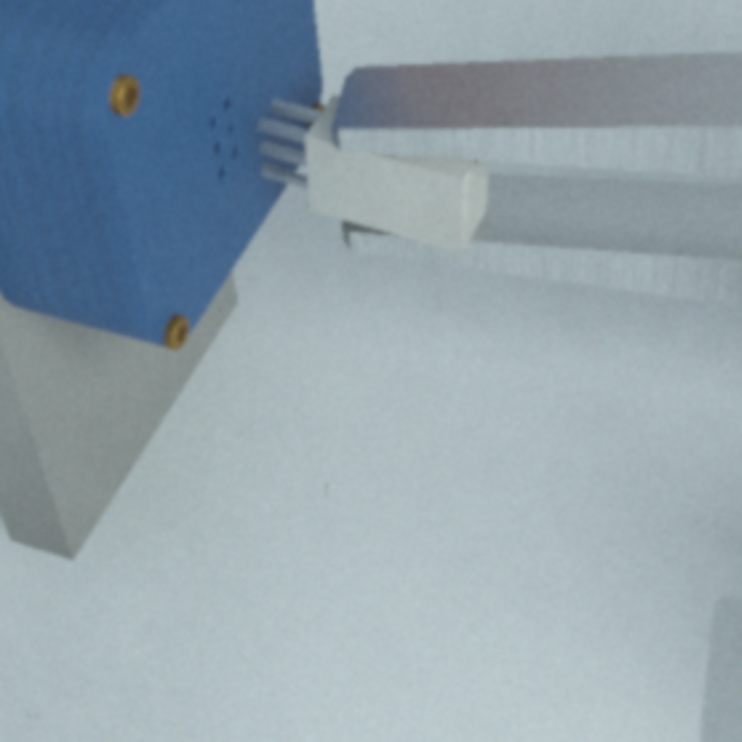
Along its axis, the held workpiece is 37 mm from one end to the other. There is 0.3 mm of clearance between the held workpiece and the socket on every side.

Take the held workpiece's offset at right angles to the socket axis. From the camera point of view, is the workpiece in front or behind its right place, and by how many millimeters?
Behind, 13.3 mm
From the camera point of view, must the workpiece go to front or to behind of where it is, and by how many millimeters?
To front, 13.3 mm
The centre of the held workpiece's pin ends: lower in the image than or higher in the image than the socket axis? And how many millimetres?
Higher, 1.7 mm
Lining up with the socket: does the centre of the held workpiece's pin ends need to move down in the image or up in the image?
Down
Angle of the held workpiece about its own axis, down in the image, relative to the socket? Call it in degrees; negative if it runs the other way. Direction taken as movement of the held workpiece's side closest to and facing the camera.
0
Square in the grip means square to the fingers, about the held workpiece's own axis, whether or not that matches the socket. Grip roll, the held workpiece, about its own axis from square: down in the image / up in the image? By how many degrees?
0°
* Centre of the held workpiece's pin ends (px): x=267, y=137
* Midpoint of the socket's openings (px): x=225, y=139
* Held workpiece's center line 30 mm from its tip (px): x=434, y=184
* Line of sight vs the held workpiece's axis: 69°
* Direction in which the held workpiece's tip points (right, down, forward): [-0.92, -0.29, 0.27]
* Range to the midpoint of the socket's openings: 27.6 cm
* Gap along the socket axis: 1.5 mm
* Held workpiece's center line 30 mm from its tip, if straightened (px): x=434, y=174
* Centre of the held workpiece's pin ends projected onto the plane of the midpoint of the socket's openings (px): x=259, y=136
